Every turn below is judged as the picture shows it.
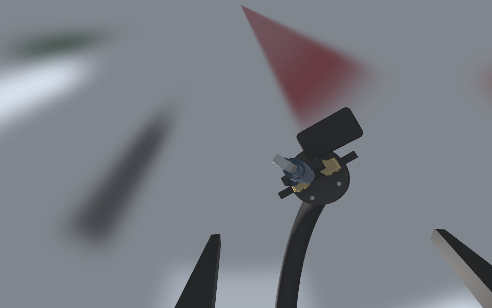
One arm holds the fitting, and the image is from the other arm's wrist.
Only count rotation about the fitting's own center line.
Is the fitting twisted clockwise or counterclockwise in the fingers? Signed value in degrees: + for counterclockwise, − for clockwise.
28
